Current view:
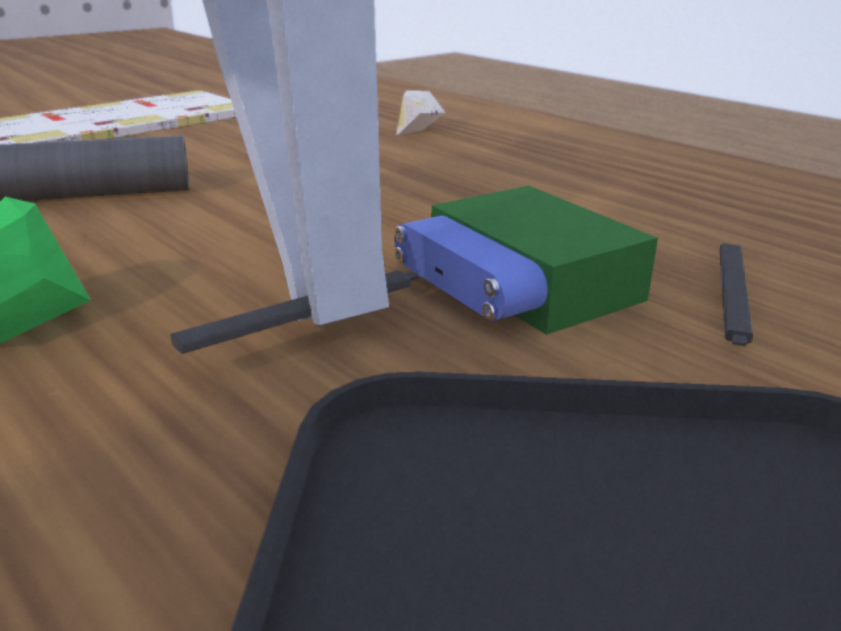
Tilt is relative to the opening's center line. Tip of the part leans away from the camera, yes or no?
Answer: Yes

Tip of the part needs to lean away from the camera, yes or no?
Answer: No

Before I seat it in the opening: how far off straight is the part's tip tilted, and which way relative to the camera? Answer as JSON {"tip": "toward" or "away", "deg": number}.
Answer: {"tip": "away", "deg": 5}
